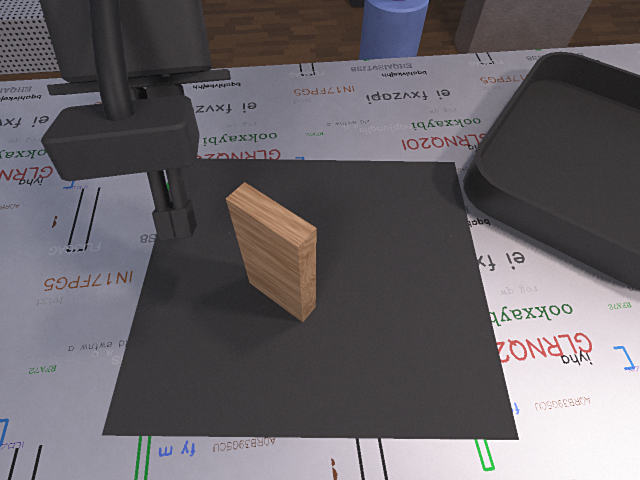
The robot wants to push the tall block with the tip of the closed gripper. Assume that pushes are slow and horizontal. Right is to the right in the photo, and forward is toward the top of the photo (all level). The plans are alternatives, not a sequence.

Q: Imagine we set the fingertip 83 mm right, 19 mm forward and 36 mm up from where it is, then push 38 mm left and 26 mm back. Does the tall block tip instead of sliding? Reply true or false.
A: true

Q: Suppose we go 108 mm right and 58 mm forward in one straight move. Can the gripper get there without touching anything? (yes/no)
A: yes

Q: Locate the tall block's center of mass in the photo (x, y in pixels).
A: [277, 260]

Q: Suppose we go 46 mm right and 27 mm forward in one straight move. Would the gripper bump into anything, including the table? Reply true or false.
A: false

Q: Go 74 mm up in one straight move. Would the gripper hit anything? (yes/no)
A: no
